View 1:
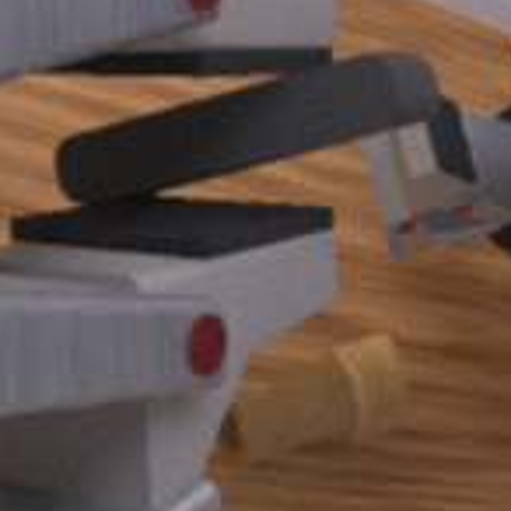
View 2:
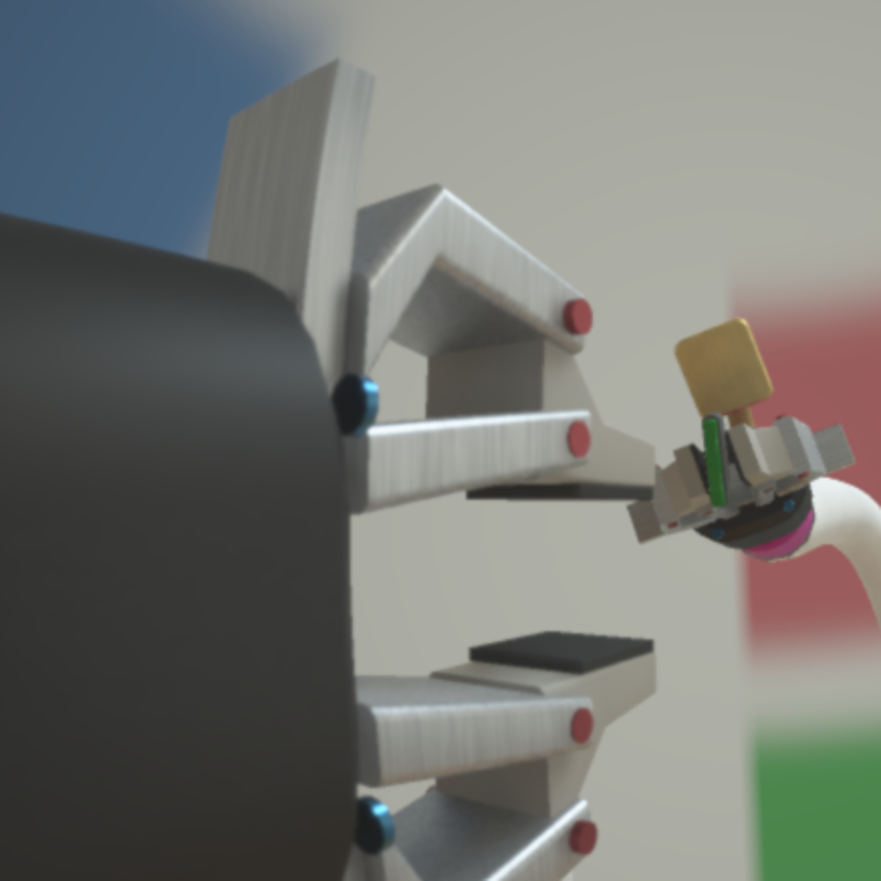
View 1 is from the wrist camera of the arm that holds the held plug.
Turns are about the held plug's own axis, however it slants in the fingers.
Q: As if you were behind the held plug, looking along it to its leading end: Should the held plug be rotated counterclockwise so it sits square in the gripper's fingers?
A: No

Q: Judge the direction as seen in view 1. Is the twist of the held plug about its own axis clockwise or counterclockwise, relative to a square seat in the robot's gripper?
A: Counterclockwise

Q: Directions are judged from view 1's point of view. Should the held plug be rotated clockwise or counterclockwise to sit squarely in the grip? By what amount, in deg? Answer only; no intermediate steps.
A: Clockwise, 15.4 degrees
